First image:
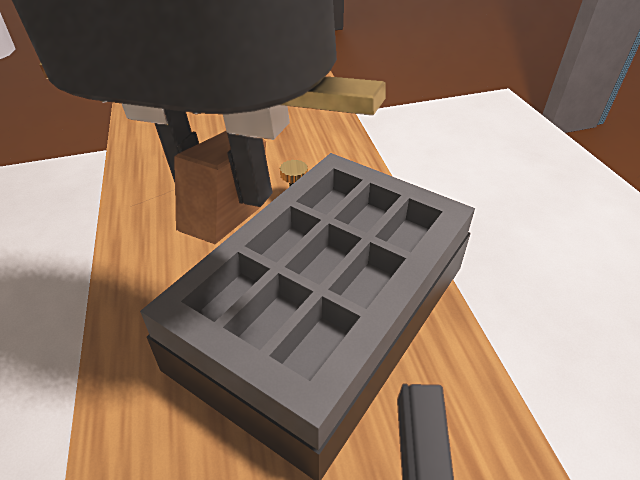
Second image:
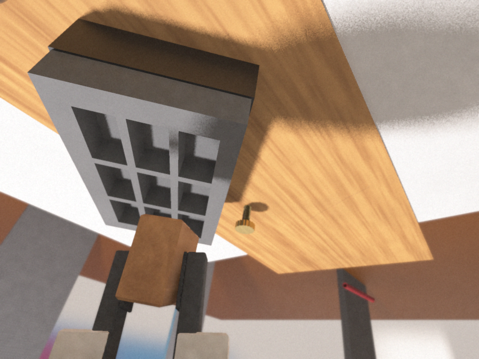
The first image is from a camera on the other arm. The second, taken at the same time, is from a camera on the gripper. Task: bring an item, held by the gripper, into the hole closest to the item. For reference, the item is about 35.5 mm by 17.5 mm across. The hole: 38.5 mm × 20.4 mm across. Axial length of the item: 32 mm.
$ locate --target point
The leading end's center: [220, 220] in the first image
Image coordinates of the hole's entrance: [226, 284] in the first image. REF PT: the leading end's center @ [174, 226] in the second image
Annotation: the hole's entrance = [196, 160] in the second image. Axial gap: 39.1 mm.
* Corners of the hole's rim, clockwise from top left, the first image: [180, 301], [237, 251], [270, 268], [214, 322]
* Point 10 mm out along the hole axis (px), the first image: [224, 269]
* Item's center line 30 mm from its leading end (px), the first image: [223, 150]
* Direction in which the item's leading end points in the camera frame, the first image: [-0.14, 0.84, 0.53]
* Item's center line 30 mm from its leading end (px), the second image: [155, 296]
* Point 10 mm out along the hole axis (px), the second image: [192, 174]
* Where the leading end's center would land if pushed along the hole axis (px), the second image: [193, 161]
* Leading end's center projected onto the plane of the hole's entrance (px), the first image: [232, 283]

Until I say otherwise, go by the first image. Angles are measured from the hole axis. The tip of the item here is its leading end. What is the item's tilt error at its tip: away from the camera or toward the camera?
The tip is off by 9° toward the camera.

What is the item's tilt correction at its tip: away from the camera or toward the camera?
The tip needs 9° away from the camera.

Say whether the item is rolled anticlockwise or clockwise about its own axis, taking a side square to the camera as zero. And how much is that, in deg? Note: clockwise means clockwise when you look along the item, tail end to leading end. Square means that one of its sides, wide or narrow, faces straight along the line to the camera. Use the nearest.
Clockwise, 31 degrees

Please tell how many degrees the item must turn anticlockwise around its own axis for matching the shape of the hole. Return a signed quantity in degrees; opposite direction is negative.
-11

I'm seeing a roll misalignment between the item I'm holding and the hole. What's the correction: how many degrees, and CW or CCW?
11° CW

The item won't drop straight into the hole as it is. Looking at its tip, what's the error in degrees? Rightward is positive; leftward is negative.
-11°

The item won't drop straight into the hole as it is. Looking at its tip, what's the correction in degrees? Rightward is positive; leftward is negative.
+11°
